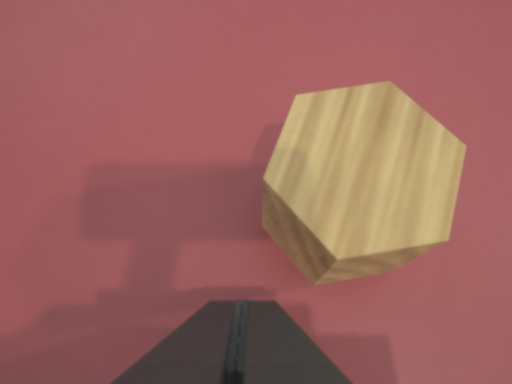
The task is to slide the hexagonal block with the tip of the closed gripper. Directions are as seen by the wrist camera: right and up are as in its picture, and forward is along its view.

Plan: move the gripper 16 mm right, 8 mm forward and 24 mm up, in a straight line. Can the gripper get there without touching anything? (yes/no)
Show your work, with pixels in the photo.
Path of the gripper's tip: (242, 326) to (298, 236)
Height above the table: 12 mm to 13 mm
After 15 mm, a finger hits the hexagonal block at (302, 254).
Answer: no
